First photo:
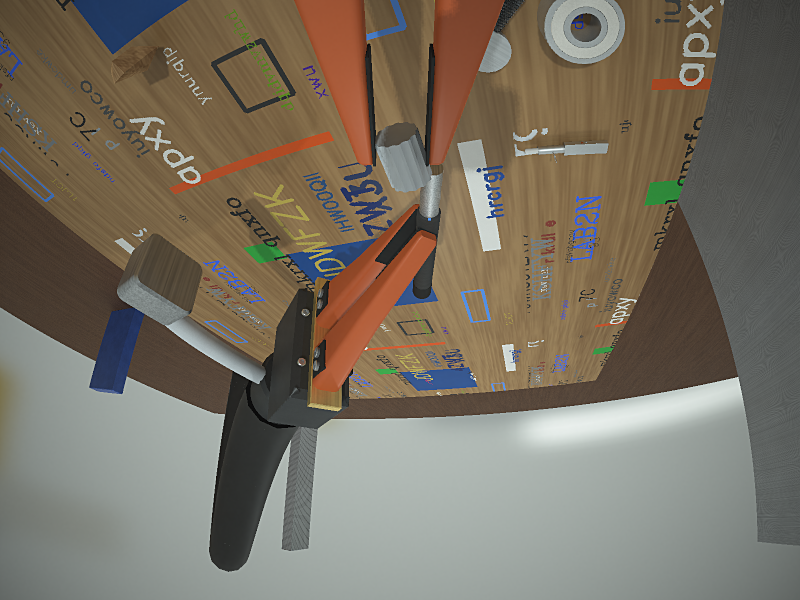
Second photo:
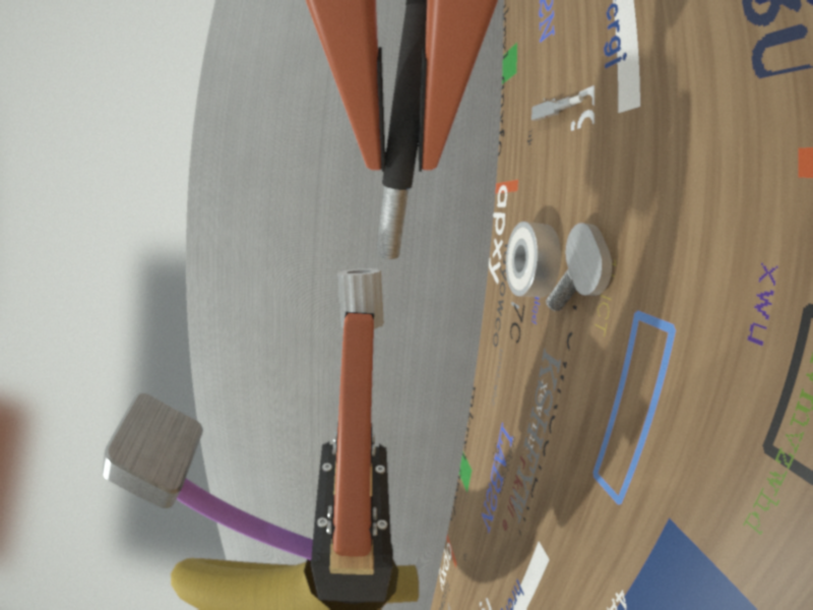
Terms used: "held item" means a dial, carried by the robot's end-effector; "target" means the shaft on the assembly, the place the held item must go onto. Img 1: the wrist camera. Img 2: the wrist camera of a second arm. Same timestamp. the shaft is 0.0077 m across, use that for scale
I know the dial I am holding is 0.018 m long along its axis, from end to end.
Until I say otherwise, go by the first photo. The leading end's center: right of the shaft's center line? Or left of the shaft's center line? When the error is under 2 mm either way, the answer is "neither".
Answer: left
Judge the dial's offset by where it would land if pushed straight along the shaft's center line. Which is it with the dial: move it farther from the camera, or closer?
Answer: Move it farther from the camera, 9.6 mm.
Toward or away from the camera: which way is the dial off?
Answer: Toward the camera
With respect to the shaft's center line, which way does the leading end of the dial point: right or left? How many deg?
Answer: 17.6° right
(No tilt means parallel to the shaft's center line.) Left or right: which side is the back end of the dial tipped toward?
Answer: Left
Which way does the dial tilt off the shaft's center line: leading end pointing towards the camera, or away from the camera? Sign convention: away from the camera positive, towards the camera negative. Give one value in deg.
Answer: -7.8
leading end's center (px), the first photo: x=411, y=178
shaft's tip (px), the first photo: x=432, y=167
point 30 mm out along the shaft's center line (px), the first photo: x=437, y=96
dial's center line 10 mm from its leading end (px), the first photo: x=402, y=154
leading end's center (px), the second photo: x=359, y=271
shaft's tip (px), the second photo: x=387, y=254
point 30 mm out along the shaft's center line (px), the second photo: x=378, y=329
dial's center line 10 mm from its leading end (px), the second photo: x=361, y=302
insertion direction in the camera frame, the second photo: [0.13, -0.87, -0.47]
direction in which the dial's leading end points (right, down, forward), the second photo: [-0.04, -0.98, -0.20]
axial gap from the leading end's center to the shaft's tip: 3.7 mm
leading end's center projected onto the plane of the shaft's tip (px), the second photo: x=360, y=260
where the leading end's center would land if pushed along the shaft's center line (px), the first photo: x=411, y=186
